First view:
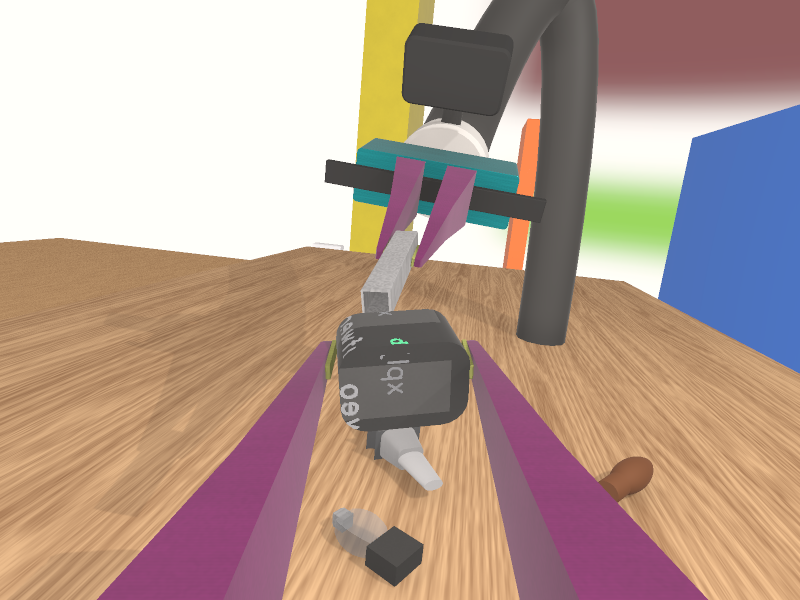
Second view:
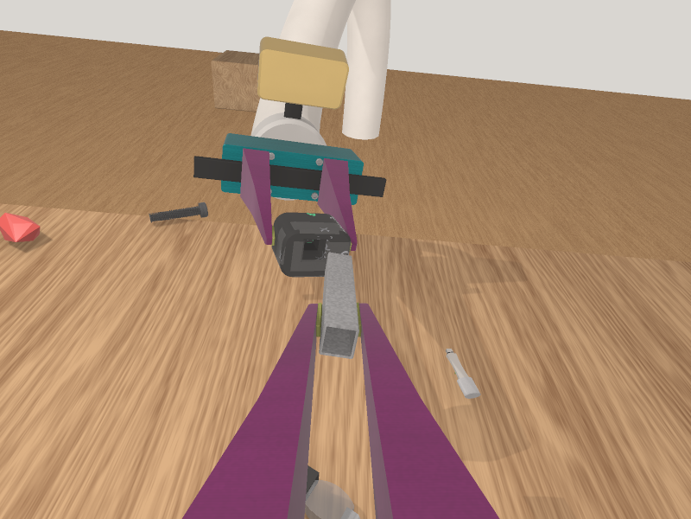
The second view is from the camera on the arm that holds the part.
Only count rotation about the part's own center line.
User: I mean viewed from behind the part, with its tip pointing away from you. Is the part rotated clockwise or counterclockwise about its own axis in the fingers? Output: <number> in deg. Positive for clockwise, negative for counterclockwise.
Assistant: 10

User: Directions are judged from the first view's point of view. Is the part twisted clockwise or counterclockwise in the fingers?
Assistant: counterclockwise

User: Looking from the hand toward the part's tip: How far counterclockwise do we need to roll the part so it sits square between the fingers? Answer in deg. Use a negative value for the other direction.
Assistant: 10

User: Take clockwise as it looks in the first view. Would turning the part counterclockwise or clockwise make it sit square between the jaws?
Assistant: clockwise
